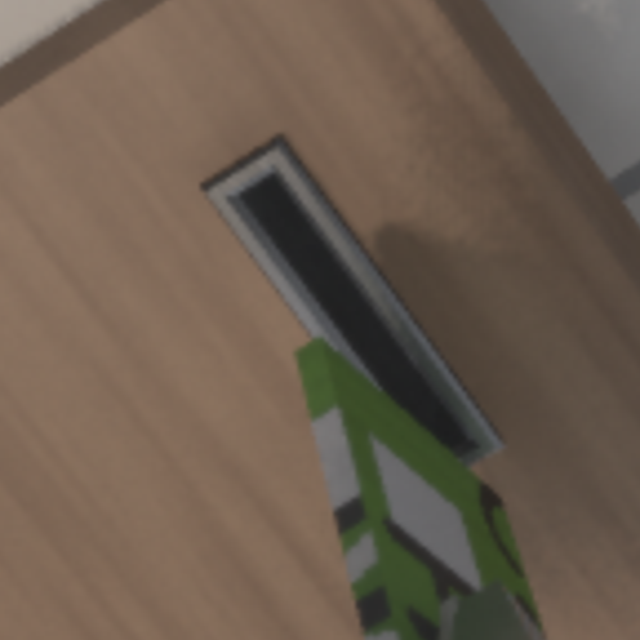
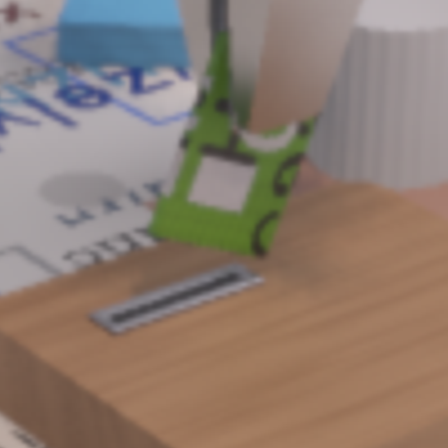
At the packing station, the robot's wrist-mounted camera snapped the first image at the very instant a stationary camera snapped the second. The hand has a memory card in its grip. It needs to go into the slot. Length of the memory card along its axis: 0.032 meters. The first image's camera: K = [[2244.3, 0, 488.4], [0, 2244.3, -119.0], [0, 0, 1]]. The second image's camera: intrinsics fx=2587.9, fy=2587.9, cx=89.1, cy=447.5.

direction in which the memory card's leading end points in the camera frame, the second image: [-0.33, 0.91, 0.24]
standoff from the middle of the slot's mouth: 6 mm

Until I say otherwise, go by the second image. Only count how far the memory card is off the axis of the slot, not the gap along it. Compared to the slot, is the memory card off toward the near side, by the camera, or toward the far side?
Toward the far side, 4 mm.

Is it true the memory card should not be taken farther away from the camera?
Yes
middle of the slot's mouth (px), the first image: (353, 322)
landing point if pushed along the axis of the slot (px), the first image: (406, 383)
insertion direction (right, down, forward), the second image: [0.01, 0.86, 0.52]
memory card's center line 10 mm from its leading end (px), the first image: (434, 540)
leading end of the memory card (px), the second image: (207, 246)
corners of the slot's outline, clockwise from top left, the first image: (235, 197), (271, 175), (468, 443), (433, 464)
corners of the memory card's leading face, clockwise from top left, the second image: (146, 232), (256, 255), (265, 259), (155, 236)
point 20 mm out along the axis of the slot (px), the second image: (178, 175)

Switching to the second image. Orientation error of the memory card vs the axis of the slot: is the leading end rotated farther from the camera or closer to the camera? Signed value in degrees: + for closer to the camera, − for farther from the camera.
17

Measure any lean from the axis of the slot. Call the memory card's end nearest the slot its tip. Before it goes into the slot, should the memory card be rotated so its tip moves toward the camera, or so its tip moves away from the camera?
It should be rotated so its tip moves away from the camera.
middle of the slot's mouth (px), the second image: (177, 294)

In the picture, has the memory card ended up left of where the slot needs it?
No
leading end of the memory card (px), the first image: (401, 425)
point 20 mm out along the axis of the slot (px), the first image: (331, 463)

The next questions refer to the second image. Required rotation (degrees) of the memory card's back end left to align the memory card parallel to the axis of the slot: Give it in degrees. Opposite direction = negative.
19

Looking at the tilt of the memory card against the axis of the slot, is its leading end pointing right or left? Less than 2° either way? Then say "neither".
left
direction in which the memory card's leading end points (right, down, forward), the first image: [-0.25, -0.57, 0.78]
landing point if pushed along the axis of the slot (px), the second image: (206, 282)

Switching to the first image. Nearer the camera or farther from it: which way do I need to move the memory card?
Nearer the camera.

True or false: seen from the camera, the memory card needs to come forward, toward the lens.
True

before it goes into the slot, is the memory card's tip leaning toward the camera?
yes

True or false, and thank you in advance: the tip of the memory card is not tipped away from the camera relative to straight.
True
